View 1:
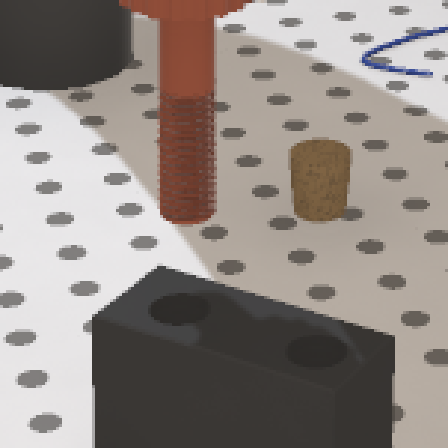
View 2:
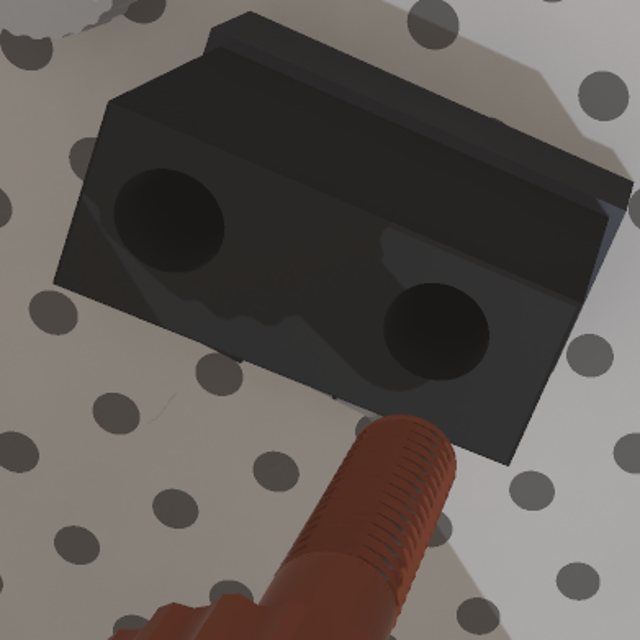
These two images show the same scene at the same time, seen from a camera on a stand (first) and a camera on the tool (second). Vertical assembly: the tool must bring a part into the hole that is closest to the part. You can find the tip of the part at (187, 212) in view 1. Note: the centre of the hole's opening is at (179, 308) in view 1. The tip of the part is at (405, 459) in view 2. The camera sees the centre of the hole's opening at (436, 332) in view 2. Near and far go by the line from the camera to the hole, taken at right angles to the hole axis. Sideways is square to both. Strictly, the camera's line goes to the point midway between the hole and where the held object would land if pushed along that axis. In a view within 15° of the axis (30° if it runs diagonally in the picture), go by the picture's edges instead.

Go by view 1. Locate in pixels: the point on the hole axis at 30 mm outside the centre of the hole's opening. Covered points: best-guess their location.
(179, 211)
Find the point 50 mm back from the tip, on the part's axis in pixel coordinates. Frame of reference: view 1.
(186, 47)
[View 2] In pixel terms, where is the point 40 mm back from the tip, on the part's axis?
(329, 612)
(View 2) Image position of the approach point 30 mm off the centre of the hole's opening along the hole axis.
(392, 411)
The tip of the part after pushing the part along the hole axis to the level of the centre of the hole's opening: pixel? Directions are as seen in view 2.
(438, 393)
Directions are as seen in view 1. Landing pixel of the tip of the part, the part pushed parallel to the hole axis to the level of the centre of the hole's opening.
(187, 289)
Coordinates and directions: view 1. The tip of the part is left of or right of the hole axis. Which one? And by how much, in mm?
right, 2.2 mm
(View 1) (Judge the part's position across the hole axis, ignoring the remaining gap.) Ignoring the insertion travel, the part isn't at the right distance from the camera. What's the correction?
Bring it closer to the camera.
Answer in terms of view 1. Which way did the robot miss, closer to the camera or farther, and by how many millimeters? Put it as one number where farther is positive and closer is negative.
+10.6 mm
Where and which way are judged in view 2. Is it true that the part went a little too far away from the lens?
Yes
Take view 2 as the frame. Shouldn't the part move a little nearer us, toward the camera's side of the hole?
Yes
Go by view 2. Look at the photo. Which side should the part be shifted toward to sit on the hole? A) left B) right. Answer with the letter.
A
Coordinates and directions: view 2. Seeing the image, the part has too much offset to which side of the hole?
The right
